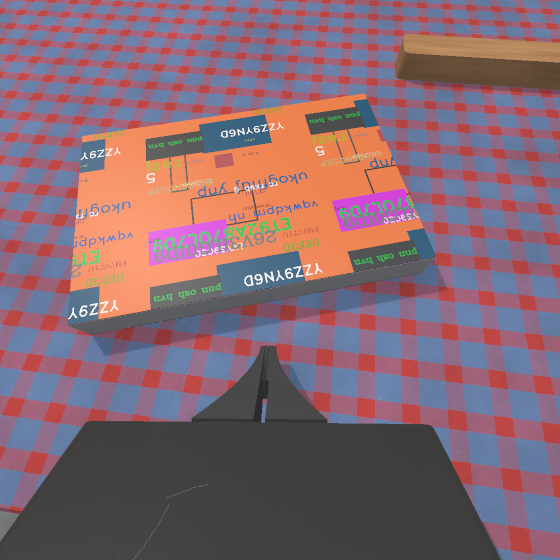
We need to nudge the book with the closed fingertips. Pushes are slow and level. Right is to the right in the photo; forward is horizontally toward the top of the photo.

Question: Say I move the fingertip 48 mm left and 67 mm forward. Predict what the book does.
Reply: It slides, and turns clockwise by about 20° (seen from above).
